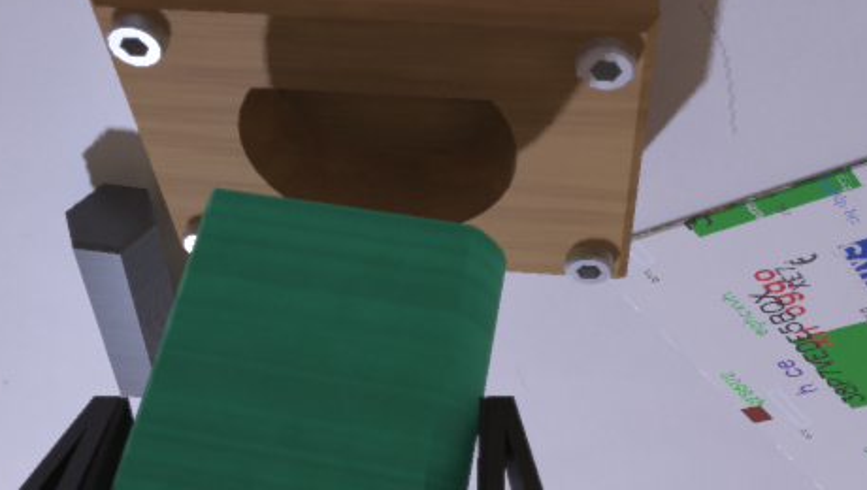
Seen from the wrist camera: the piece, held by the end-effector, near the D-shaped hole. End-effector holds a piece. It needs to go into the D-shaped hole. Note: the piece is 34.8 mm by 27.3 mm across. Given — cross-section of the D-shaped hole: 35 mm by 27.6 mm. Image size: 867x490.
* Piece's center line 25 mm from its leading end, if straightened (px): [310, 449]
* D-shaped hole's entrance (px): [377, 149]
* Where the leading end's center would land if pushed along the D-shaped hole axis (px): [377, 149]
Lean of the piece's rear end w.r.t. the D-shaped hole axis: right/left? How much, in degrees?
Left, 1 degree
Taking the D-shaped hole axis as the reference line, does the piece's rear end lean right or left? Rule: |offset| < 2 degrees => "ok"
ok
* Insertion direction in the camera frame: [0.08, -0.68, 0.73]
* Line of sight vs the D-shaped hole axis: 51 degrees
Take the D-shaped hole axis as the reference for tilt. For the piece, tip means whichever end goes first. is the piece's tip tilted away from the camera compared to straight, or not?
no
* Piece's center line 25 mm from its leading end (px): [300, 468]
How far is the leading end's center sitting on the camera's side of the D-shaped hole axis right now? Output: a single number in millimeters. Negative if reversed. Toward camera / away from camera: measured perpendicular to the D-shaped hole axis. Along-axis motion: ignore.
0.0
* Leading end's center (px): [358, 238]
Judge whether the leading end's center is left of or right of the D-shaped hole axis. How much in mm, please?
0.0 mm
